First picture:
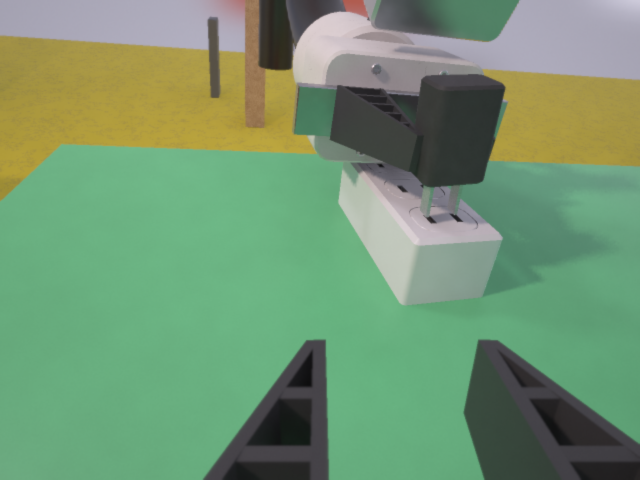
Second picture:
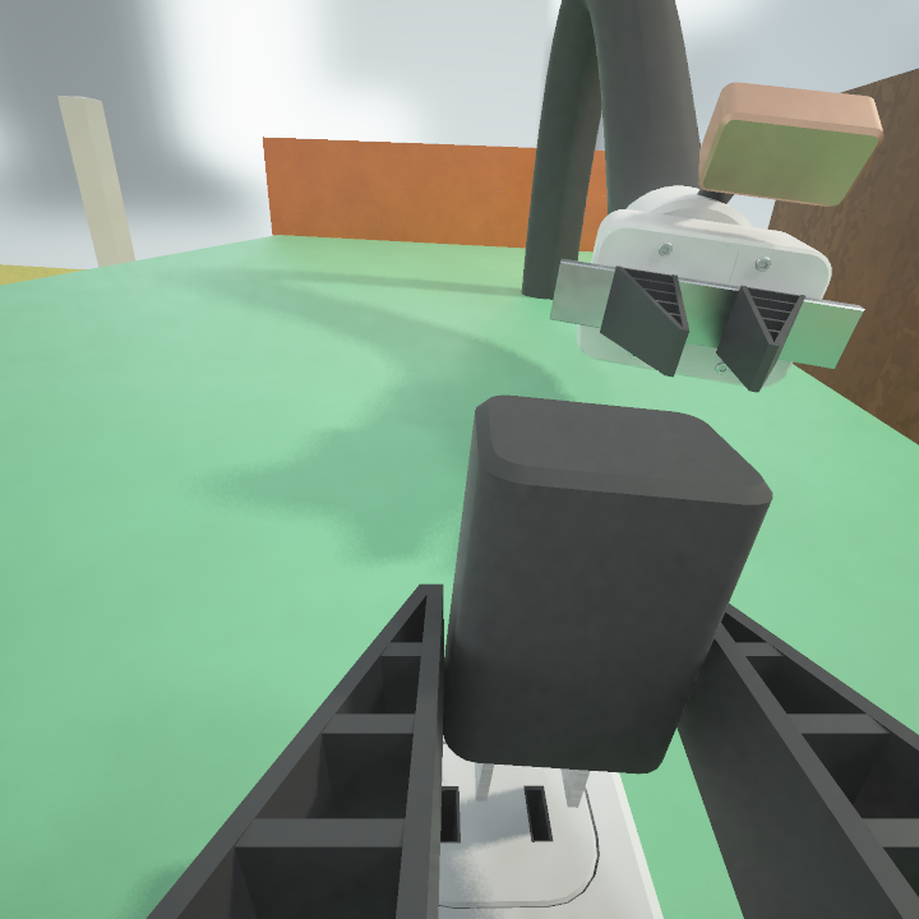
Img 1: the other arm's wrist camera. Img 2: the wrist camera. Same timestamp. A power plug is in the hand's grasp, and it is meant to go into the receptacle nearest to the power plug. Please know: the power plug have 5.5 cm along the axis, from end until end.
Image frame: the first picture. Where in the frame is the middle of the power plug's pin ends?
(438, 212)
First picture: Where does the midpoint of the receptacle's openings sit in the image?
(443, 218)
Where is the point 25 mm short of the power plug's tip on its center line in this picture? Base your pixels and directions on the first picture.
(448, 157)
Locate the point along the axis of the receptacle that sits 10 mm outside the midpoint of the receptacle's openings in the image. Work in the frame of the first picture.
(448, 197)
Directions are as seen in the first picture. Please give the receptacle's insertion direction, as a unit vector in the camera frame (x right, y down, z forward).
[-0.08, 0.85, 0.52]
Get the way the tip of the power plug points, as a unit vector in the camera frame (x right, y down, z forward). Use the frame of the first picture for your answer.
[-0.02, 0.85, 0.53]
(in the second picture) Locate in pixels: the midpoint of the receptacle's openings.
(493, 812)
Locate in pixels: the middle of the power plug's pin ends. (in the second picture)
(524, 783)
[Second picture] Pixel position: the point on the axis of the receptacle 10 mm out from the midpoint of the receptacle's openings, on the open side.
(498, 767)
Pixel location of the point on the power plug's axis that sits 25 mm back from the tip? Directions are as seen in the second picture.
(556, 655)
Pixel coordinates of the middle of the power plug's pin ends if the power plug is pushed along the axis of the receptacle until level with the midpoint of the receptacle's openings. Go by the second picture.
(521, 800)
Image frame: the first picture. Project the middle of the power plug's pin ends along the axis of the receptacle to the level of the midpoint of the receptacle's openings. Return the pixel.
(436, 220)
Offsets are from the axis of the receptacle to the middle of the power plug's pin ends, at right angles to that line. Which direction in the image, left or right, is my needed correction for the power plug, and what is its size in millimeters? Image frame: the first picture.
Right, 2.6 mm
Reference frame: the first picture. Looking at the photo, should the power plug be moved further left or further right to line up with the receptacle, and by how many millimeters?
Further right, 2.6 mm
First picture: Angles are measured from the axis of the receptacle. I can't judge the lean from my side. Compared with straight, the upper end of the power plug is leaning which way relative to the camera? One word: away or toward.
toward
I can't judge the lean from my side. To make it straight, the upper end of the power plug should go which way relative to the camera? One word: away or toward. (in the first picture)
away
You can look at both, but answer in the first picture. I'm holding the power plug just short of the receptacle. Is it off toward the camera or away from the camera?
It's off toward the camera.
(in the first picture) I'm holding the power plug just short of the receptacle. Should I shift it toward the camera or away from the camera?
I should shift it away from the camera.
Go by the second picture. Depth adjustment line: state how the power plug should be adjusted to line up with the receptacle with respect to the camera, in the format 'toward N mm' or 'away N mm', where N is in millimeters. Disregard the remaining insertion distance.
toward 2.7 mm
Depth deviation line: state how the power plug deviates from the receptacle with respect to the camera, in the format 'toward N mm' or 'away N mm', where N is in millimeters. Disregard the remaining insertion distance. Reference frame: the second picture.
away 2.7 mm
